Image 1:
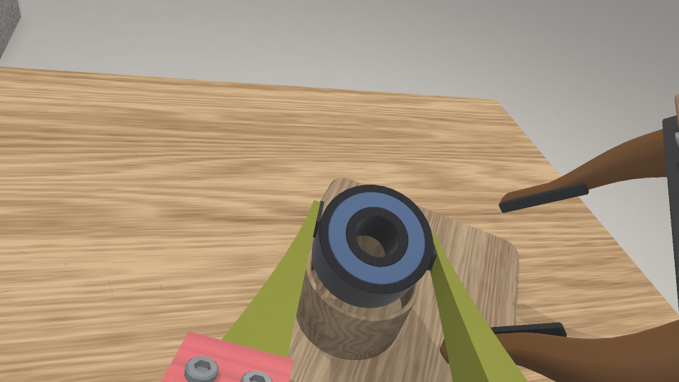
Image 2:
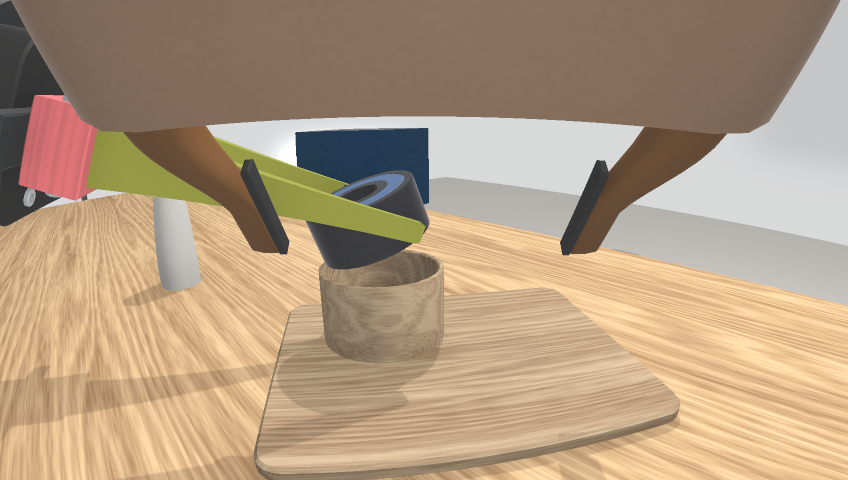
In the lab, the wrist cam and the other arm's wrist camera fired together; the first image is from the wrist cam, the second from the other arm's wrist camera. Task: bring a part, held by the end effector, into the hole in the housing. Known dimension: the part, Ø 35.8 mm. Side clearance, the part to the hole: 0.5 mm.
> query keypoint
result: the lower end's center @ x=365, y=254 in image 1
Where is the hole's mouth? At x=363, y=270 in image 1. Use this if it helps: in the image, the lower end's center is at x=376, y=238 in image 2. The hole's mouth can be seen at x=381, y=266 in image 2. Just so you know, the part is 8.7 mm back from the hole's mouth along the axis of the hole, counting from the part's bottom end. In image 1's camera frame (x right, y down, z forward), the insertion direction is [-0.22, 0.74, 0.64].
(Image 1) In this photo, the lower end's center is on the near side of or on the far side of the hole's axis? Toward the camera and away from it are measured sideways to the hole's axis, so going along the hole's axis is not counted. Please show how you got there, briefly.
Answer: Image 1: lower end at x=365, y=254, hole at x=363, y=270
Image 2: lower end at x=376, y=238, hole at x=381, y=266
Let g be the gap along the axis, d the offset away from image 1's camera, and s the offset to the right in image 1
s ≈ -1.4 mm
In image 1 it looks 5.0 mm out along the axis: 0.67 g + 0.74 d = 5.0
In image 2 it looks 8.7 mm out along the axis: 0.95 g + 0.02 d - 0.31 s = 8.7
Solving: g = 8.7 mm, d = -1.1 mm
Final answer: Near side
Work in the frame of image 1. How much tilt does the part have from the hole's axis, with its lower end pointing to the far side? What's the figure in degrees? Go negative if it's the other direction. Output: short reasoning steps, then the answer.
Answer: Lower end at x=365, y=254
10 mm back along its center line: x=372, y=243
If it were straight, that would be at x=373, y=233
The difference has a component of 7.4 px to the near side
At about 2.2 px/mm, that's 7.4 / 2.2 = 3.4 mm
Its top leans asin(3.4 / 10) = 20° that way, so its lower end points to the far side
Final answer: +20
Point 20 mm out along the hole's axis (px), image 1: x=379, y=230
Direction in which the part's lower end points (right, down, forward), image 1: [-0.19, 0.47, 0.86]
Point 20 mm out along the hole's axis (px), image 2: x=378, y=204
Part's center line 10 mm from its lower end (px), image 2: x=364, y=210
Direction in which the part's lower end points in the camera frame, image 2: [0.32, 0.86, 0.39]
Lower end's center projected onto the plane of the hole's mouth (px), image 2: x=377, y=264
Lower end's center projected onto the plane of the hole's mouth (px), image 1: x=359, y=271
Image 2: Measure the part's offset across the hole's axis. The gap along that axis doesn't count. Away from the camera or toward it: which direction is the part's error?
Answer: Away from the camera.
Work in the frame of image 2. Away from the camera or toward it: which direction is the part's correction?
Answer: Toward the camera.
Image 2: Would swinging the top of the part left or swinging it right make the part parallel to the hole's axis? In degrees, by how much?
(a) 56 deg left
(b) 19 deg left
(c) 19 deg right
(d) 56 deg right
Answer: c
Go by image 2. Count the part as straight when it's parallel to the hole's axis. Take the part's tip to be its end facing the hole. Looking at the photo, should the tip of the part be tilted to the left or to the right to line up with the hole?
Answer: To the left.
